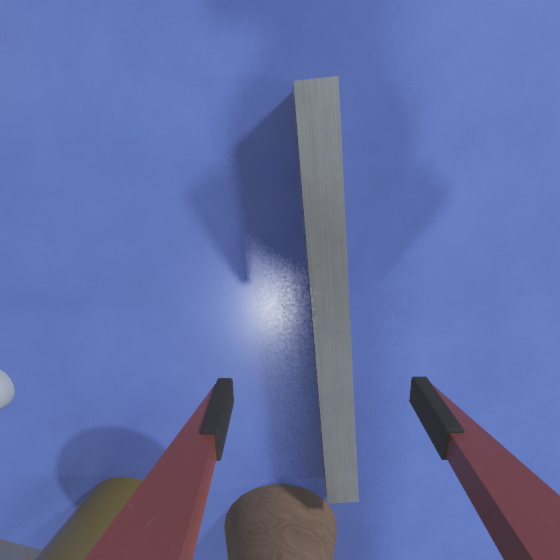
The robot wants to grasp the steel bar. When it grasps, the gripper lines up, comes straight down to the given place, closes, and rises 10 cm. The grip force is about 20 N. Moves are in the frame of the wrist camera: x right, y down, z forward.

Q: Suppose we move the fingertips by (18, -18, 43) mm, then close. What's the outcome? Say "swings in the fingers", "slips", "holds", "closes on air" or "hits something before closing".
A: closes on air

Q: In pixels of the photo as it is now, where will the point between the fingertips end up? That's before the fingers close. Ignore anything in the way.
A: (347, 326)

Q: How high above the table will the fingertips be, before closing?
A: 22 mm

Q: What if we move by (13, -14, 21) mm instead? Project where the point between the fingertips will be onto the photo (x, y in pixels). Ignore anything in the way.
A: (345, 342)

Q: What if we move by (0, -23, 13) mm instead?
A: (317, 323)
